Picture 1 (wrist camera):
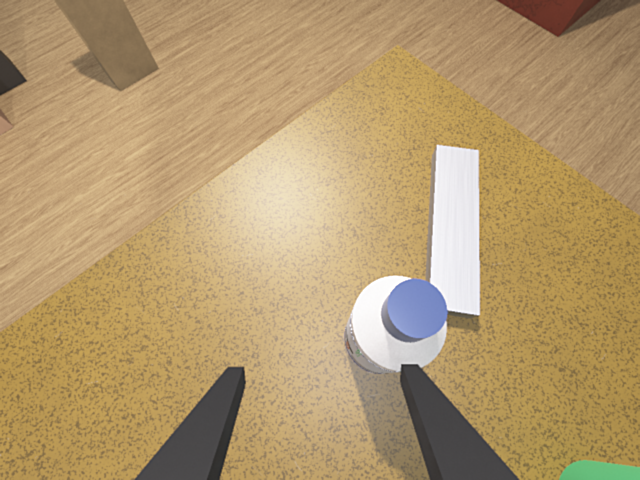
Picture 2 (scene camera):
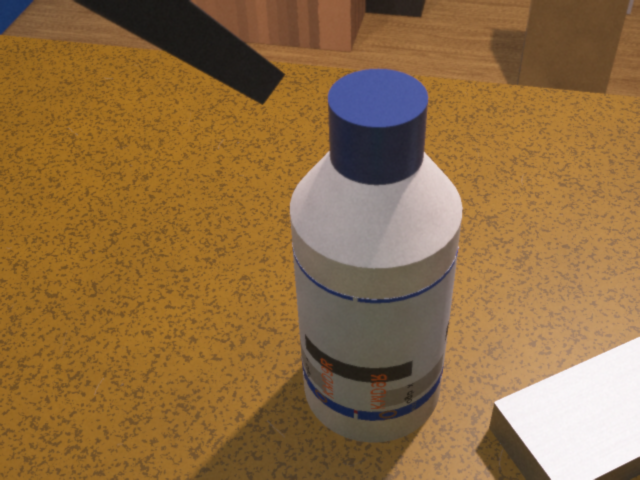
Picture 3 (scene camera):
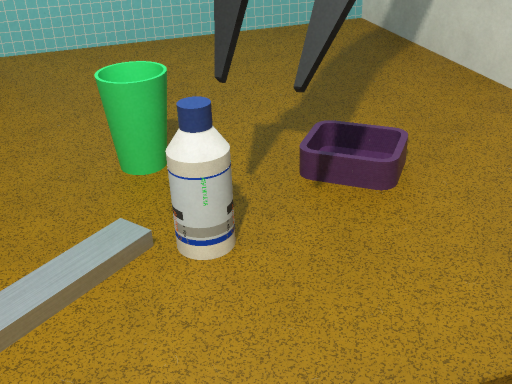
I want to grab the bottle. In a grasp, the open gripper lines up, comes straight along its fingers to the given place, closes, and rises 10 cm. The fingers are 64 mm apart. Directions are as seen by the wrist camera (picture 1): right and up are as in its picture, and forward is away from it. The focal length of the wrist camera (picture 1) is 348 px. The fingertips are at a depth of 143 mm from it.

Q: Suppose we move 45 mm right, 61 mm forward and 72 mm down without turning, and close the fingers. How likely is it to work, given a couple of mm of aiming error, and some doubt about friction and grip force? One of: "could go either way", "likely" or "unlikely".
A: unlikely

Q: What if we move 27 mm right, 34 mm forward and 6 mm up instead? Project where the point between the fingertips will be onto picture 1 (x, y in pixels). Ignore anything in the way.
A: (375, 336)

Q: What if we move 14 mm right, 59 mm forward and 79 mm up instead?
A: (345, 198)
